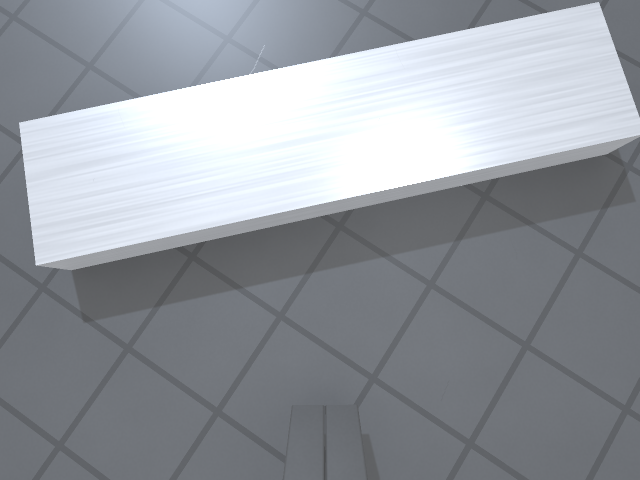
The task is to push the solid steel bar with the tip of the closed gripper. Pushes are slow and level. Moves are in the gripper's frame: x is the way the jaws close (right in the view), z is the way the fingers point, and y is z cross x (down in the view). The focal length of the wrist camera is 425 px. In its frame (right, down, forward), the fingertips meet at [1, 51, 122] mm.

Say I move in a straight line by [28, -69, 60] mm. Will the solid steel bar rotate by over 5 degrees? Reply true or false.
true

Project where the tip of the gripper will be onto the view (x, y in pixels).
[409, 115]

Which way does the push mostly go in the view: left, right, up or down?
up

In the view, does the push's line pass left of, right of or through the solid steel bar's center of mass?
Right of it
